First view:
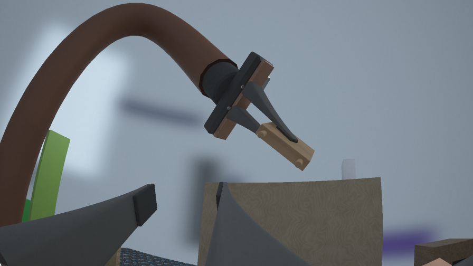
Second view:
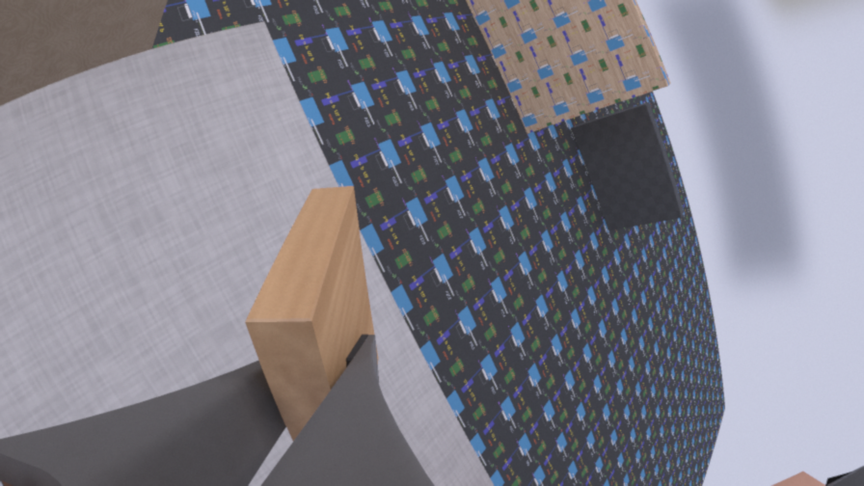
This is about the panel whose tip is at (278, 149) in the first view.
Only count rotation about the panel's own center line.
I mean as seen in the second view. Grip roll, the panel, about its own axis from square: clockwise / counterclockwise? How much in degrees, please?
0°
